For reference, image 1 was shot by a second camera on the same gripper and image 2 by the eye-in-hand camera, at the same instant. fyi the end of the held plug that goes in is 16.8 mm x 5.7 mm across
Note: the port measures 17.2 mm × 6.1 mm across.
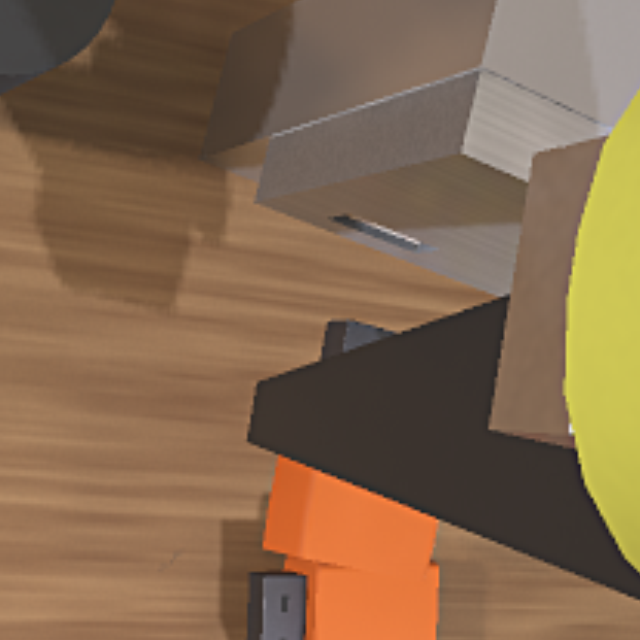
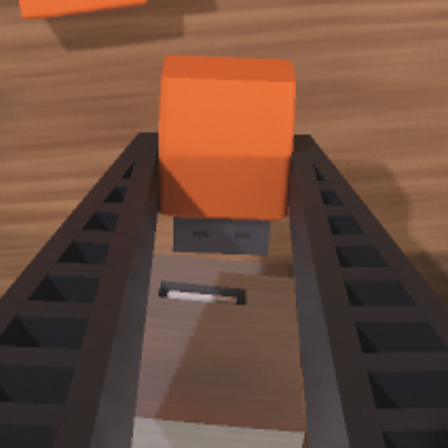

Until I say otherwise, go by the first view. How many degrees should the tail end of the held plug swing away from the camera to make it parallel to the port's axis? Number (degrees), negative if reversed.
-1
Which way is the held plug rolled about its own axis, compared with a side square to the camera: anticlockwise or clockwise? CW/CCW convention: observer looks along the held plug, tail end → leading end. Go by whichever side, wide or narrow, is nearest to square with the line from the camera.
clockwise
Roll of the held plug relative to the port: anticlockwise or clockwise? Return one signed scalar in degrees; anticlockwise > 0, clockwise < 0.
1
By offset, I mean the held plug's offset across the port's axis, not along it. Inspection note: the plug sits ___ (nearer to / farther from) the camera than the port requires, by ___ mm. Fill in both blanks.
Nearer to, 9.8 mm
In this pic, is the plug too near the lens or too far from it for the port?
Too near
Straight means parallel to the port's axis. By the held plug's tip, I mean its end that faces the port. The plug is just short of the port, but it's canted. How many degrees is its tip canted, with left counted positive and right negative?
+3°
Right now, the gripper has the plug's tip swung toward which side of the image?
Left
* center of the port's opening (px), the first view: x=383, y=234
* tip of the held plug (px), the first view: x=387, y=333
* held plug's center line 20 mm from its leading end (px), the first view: x=361, y=469
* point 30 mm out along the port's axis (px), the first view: x=337, y=423
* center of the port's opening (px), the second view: x=202, y=293
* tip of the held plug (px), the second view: x=220, y=246
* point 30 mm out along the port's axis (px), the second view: x=217, y=154
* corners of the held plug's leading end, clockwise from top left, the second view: x=174, y=236, x=267, y=240, x=268, y=256, x=172, y=252
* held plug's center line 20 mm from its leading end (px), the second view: x=225, y=144
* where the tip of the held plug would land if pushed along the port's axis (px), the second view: x=212, y=323
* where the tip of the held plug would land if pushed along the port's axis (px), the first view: x=414, y=222
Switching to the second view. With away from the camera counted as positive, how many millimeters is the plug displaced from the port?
-10.3 mm
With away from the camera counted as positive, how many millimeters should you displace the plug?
10.3 mm
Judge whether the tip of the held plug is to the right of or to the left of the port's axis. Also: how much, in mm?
2.4 mm right
